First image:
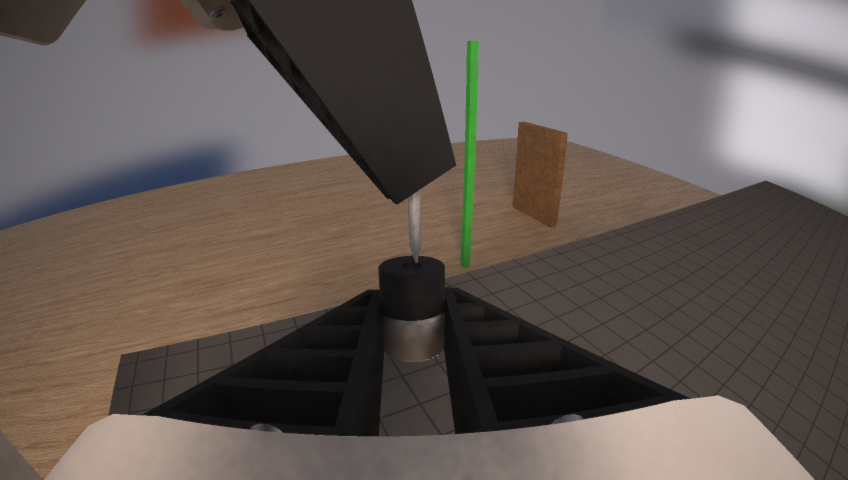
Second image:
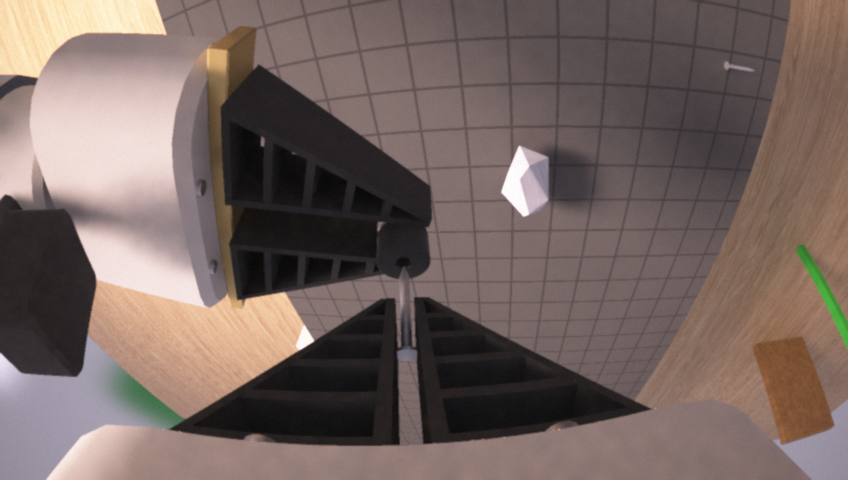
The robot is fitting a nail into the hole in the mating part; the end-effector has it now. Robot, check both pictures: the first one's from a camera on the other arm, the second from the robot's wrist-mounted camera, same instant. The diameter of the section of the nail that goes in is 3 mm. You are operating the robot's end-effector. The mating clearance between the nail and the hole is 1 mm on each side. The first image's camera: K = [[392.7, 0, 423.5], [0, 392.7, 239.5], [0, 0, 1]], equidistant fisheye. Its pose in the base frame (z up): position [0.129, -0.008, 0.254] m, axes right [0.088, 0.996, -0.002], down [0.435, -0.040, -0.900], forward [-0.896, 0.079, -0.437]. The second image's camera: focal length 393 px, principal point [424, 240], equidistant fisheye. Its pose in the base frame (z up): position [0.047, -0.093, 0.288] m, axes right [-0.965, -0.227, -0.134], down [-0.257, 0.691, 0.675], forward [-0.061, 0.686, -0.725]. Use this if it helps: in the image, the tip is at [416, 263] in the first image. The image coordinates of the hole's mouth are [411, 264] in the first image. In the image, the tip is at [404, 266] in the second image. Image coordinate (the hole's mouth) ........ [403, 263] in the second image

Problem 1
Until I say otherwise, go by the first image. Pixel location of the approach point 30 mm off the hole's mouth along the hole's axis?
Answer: [408, 143]

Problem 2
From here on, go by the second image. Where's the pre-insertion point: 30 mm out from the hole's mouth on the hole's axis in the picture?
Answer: [406, 349]

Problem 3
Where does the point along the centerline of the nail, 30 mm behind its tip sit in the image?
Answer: [407, 351]

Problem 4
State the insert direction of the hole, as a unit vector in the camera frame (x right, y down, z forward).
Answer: [-0.06, -0.71, 0.70]

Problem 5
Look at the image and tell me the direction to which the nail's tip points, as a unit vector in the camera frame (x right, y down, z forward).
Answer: [-0.06, -0.70, 0.71]

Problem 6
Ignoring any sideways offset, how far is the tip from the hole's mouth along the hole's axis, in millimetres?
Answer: 0 mm

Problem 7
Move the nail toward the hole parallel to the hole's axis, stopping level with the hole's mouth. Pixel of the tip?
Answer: [404, 265]

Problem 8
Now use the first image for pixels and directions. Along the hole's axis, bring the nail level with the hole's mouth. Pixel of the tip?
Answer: [416, 264]

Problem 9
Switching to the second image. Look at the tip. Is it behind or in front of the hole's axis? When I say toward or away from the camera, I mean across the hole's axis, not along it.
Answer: Behind

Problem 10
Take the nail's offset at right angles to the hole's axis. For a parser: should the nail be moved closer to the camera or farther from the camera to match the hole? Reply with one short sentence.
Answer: It should be moved closer to the camera.

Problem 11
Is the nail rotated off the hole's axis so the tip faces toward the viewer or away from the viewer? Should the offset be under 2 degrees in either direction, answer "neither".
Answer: neither

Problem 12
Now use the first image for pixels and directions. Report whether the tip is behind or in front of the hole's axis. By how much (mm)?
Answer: 0 mm

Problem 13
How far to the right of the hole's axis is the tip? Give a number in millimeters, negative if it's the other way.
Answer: 1

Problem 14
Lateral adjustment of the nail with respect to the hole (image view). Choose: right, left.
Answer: Left
